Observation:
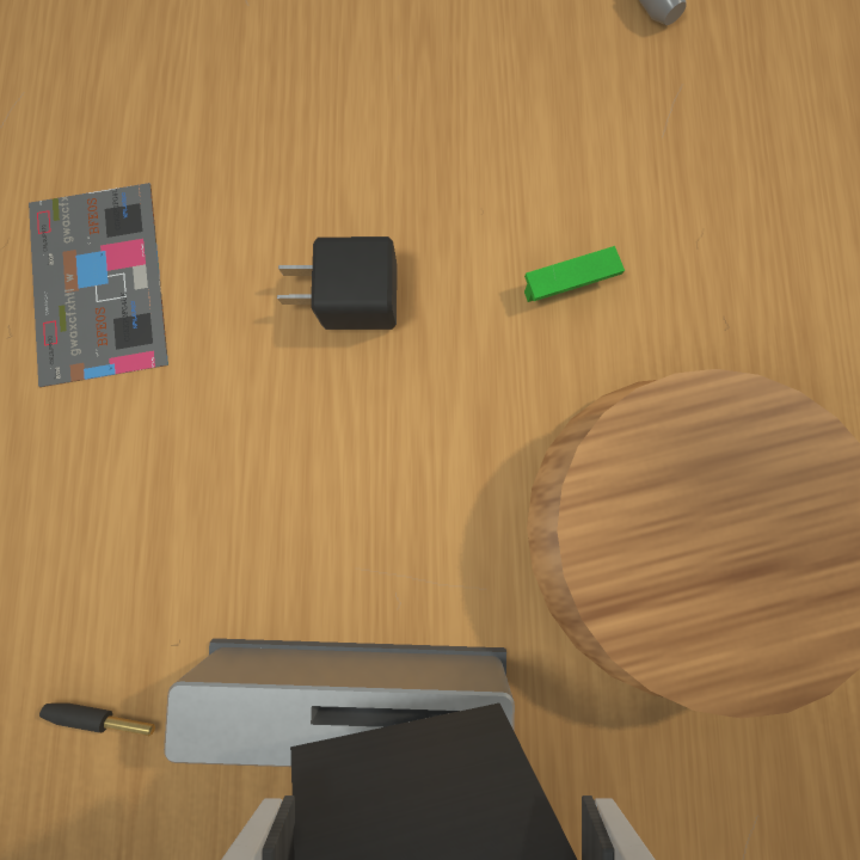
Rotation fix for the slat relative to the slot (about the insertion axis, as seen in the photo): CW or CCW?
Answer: CW
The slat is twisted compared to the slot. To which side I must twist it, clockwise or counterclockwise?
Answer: Clockwise
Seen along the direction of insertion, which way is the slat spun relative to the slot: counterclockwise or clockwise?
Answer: It's spun counterclockwise.
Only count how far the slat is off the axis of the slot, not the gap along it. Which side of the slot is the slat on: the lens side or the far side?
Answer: the lens side
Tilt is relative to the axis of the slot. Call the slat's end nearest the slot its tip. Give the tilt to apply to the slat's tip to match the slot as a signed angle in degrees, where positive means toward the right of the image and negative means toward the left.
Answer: +20°
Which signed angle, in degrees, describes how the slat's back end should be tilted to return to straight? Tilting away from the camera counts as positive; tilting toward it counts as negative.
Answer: -21°
